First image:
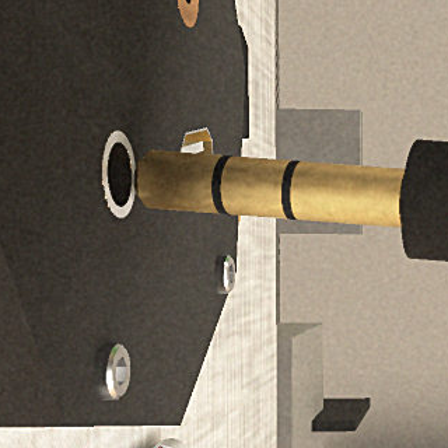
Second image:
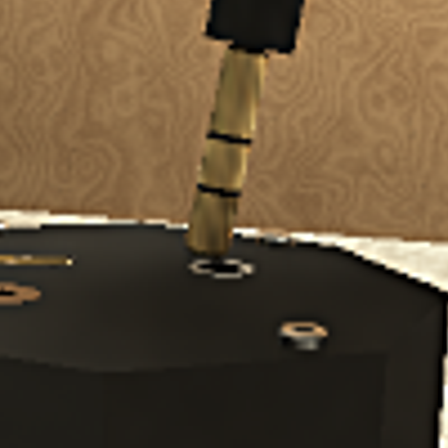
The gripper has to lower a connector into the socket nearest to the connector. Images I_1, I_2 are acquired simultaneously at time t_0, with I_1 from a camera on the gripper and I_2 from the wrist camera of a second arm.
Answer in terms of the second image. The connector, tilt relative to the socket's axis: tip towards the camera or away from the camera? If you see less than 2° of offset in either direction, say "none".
towards

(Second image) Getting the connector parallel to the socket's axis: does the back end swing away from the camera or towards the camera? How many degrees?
3° towards

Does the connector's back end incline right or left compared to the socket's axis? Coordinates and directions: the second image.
right

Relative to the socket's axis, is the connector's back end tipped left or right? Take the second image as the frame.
right

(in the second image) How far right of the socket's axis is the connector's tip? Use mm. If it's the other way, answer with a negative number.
-2.4

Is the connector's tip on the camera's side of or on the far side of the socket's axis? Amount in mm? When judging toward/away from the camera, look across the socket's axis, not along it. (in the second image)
0.7 mm to the far side

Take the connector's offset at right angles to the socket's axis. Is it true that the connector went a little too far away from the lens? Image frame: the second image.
Yes
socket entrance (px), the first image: x=119, y=174
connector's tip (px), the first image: x=144, y=178
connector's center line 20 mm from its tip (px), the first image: x=323, y=192
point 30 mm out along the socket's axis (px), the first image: x=404, y=176
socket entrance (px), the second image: x=221, y=268
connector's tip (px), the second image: x=205, y=255
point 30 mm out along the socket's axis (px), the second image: x=231, y=55
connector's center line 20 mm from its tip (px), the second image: x=233, y=116
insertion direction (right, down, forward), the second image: [-0.05, 0.98, 0.18]
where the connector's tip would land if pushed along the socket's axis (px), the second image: x=204, y=266
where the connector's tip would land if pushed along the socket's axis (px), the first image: x=128, y=178
